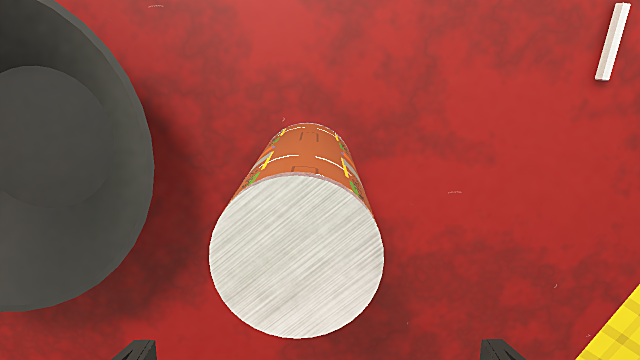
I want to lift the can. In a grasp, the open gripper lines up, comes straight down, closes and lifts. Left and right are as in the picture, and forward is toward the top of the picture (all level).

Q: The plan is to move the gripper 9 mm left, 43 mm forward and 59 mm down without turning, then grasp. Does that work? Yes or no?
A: No

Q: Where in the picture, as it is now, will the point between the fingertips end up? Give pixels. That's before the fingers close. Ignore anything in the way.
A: (294, 153)

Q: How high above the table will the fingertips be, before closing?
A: 97 mm

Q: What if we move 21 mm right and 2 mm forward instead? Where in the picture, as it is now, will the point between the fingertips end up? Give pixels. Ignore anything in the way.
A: (397, 346)

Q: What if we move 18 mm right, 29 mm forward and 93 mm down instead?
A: (359, 171)

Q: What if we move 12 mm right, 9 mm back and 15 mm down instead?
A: (358, 350)

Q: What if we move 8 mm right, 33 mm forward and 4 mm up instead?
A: (353, 239)

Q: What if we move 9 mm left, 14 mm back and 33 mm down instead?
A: (292, 331)

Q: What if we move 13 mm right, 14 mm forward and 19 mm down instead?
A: (363, 274)
